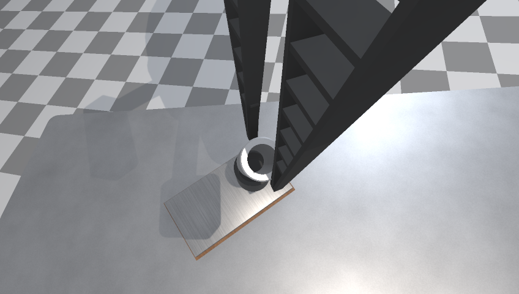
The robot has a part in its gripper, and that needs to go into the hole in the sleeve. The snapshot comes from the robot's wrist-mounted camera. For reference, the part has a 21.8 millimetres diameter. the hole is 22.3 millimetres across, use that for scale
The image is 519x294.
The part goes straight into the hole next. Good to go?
No. Swing the part's rear end 5.6 degrees left and 12.7 degrees toward the top of the picture, pivoting on its leading end. Then push it straight in.
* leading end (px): x=252, y=161
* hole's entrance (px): x=253, y=166
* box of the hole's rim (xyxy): [237, 152, 268, 182]
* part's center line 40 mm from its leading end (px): x=260, y=159
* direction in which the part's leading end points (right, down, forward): [-0.11, 0.08, 0.99]

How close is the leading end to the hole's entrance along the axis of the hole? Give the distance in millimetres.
Hard to tell from nearly end-on: roughly 13 to 33 mm. A look from the side would help.
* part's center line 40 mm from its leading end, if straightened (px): x=252, y=142
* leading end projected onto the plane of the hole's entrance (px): x=252, y=166
